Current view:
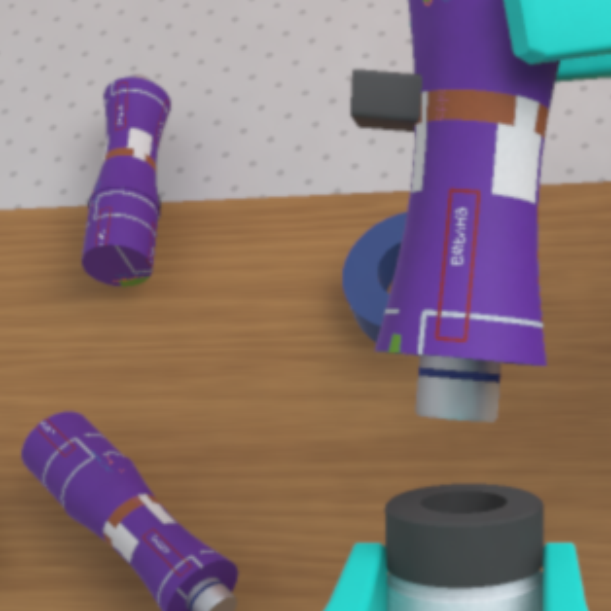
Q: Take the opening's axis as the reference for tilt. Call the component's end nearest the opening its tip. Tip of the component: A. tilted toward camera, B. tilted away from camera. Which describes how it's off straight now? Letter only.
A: A

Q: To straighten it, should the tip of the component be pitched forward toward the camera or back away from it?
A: The tip should be pitched back away from the camera.

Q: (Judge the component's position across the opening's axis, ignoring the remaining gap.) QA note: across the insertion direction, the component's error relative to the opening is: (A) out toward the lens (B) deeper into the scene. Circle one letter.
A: A

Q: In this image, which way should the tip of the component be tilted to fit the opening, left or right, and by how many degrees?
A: Right, 6 degrees

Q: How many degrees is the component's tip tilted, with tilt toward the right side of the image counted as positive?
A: -6°

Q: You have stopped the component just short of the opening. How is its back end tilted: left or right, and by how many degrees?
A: Right, 6°

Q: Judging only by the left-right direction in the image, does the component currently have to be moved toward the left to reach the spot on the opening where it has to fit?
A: No
